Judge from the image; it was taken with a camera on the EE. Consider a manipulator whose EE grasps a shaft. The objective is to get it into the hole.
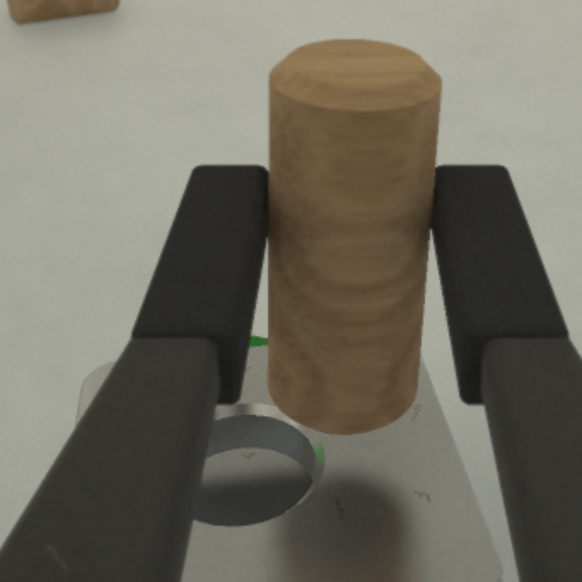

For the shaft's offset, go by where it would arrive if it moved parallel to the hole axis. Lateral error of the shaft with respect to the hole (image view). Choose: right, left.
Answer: Right

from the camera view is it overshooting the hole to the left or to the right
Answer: to the right

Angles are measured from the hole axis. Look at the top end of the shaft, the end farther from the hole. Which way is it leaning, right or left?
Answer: Right
